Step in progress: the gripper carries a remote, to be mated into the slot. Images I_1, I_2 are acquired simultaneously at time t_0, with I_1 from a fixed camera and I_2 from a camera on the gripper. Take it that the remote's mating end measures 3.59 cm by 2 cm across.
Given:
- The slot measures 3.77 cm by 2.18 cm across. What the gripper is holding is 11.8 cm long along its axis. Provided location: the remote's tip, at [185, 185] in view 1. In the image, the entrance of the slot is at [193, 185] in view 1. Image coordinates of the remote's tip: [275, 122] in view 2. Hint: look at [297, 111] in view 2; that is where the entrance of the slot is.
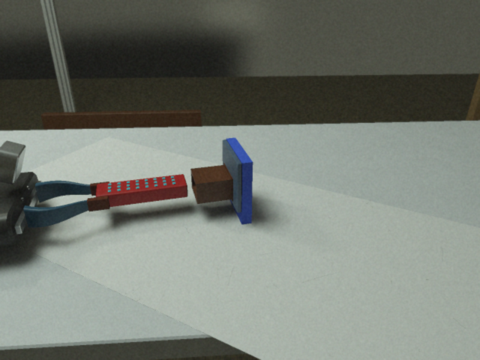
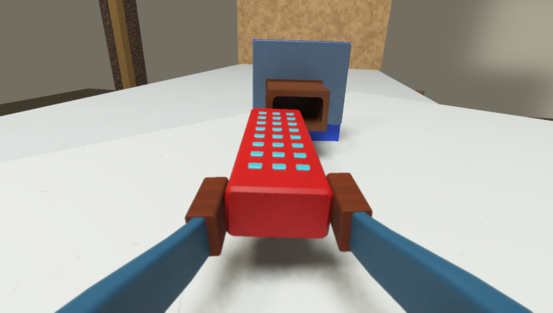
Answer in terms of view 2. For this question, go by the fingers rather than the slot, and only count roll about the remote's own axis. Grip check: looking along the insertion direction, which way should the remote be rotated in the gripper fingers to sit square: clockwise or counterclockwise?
Counterclockwise
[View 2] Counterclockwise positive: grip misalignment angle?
-4°
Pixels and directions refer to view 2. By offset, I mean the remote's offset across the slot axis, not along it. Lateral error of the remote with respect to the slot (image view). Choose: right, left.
Left
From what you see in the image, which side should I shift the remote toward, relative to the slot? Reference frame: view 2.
The right
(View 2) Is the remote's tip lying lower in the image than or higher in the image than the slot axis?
Lower
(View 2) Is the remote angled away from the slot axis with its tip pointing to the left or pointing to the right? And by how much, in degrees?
0°
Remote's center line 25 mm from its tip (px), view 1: [168, 187]
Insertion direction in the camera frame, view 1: [0.96, -0.12, 0.24]
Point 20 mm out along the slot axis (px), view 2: [300, 118]
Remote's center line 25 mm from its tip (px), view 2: [275, 132]
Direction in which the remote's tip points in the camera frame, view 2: [-0.01, -0.38, 0.92]
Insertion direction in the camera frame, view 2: [-0.01, -0.38, 0.92]
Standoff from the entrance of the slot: 8.8 mm
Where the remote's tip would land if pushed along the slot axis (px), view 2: [275, 119]
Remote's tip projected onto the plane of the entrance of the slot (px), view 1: [192, 184]
